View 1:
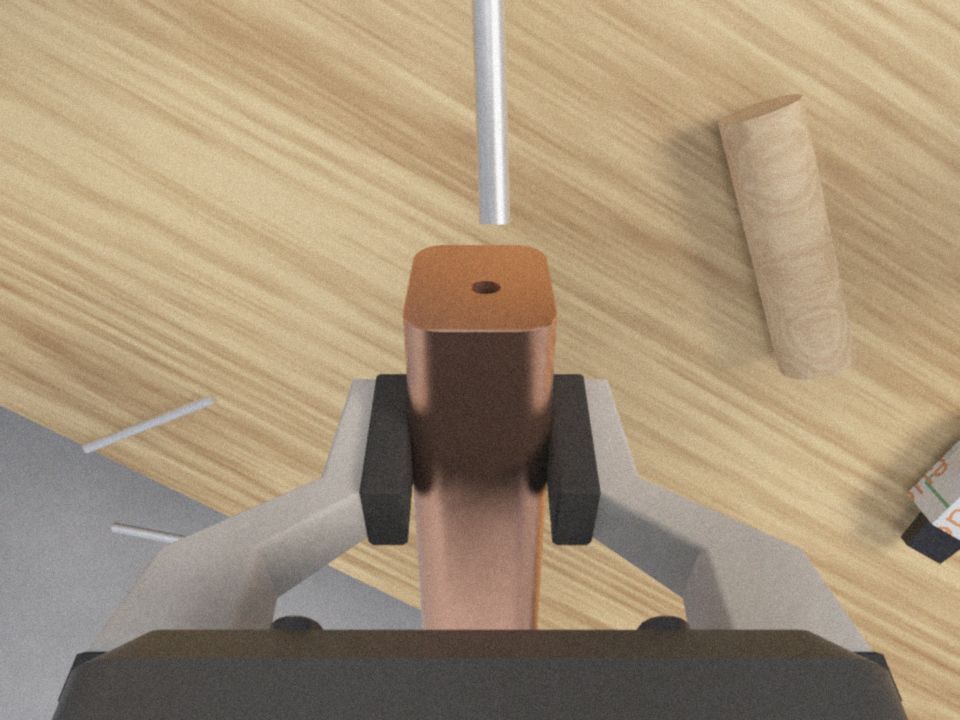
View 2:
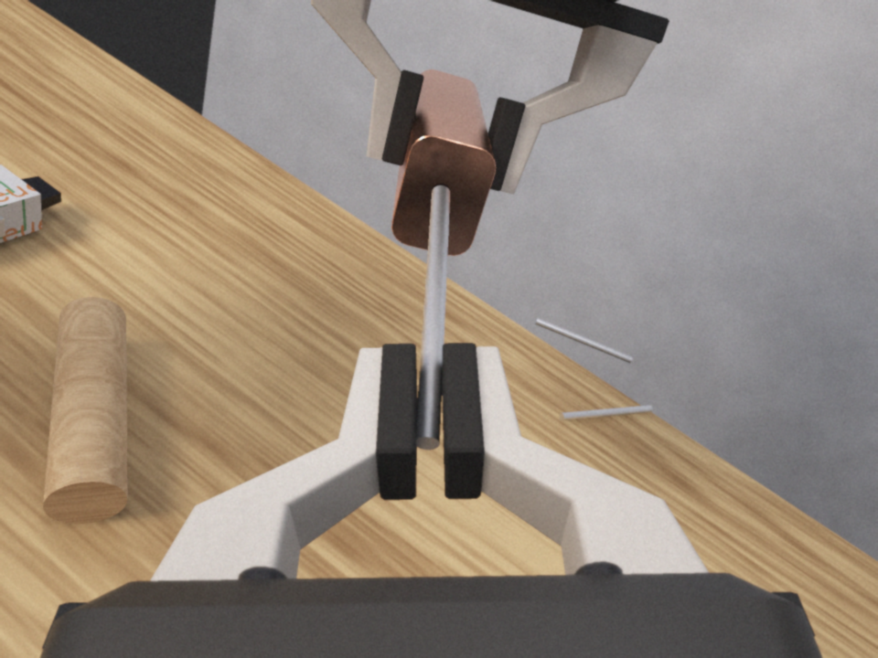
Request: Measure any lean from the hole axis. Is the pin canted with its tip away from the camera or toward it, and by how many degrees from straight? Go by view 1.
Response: Tip toward the camera, 18°
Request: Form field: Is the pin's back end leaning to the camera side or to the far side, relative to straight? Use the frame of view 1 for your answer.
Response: The back end leans 18° to the far side.
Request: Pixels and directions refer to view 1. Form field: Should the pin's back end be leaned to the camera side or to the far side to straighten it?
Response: The back end should be leaned 18° to the camera side.
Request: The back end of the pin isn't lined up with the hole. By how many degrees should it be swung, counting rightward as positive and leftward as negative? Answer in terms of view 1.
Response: +2°
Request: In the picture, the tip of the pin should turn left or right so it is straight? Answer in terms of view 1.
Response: left
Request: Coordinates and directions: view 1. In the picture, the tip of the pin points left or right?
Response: right
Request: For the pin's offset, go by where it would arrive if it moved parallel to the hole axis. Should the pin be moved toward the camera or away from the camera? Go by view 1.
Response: away from the camera
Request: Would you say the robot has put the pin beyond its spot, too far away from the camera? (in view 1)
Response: No
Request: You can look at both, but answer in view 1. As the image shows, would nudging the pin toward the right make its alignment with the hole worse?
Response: Yes
